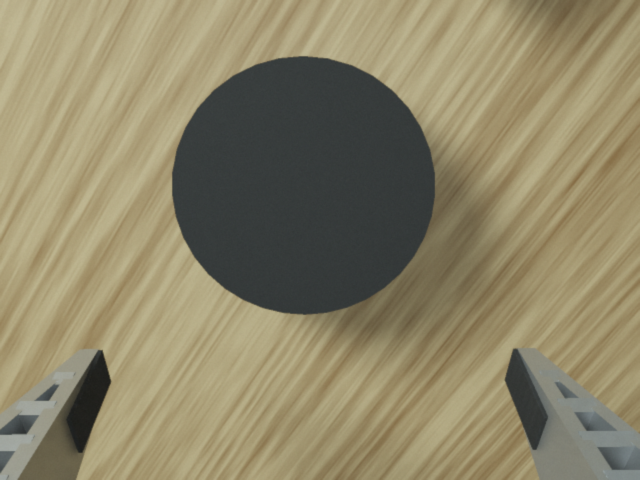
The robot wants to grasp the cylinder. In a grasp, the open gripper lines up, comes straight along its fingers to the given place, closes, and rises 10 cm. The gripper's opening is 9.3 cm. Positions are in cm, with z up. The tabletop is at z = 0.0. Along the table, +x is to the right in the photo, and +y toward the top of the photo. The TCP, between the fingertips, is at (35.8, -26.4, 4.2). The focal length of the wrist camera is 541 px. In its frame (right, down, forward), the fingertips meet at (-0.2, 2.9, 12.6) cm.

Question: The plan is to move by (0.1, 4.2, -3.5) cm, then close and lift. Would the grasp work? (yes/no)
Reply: yes
